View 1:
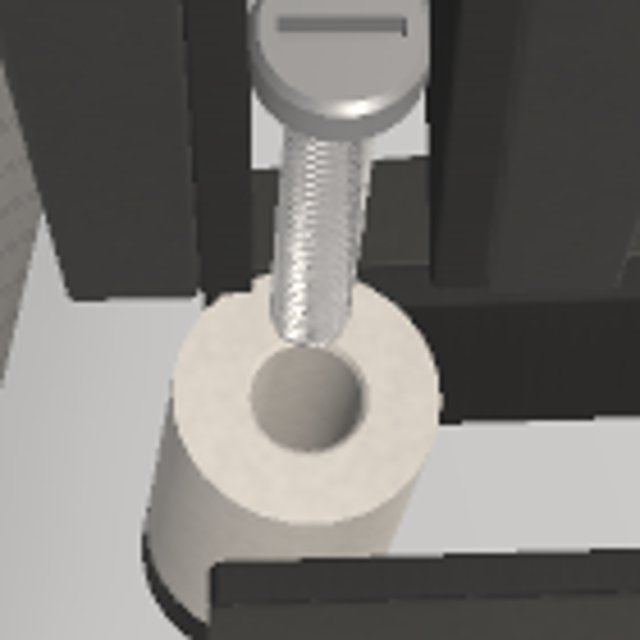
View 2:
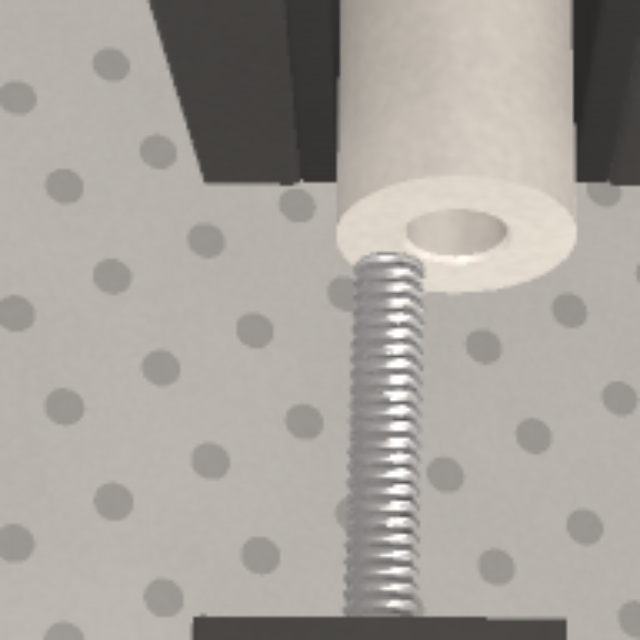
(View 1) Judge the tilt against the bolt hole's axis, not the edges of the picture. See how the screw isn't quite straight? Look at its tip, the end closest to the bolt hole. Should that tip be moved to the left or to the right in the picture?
Left

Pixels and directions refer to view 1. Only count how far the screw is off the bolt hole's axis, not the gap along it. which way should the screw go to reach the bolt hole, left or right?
right

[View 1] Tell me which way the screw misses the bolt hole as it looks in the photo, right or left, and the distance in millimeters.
Left, 1 millimeter

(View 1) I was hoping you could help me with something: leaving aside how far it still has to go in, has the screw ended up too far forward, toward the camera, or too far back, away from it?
back

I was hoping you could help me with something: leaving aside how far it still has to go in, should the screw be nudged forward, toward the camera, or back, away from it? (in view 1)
forward
